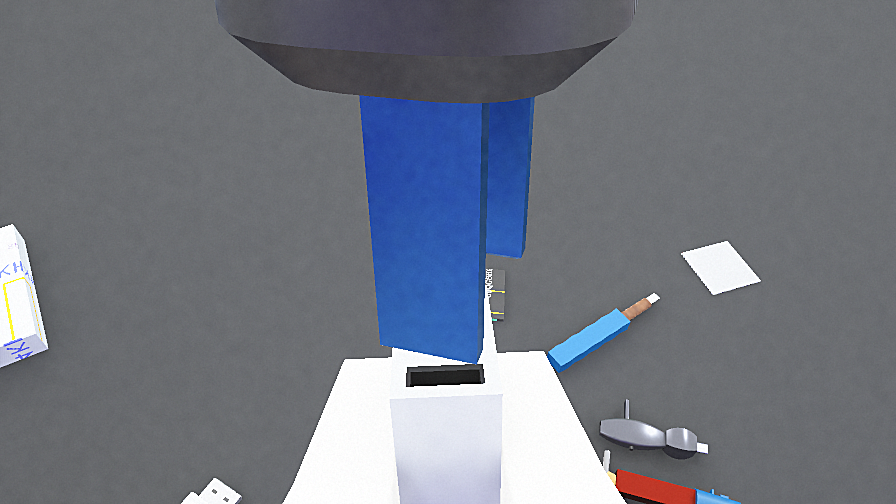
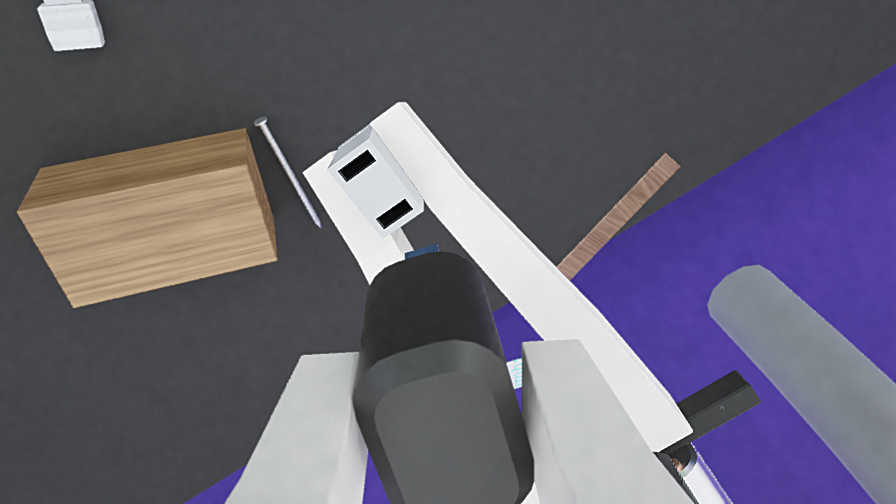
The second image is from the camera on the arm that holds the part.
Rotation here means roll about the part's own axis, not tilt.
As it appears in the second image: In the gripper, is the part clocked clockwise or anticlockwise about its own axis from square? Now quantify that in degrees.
Anticlockwise, 13°
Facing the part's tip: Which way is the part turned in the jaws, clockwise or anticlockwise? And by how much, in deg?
Clockwise, 13°
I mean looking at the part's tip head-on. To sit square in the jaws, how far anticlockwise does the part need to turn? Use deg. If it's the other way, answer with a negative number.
13
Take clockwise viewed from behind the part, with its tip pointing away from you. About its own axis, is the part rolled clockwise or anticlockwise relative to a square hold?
Anticlockwise
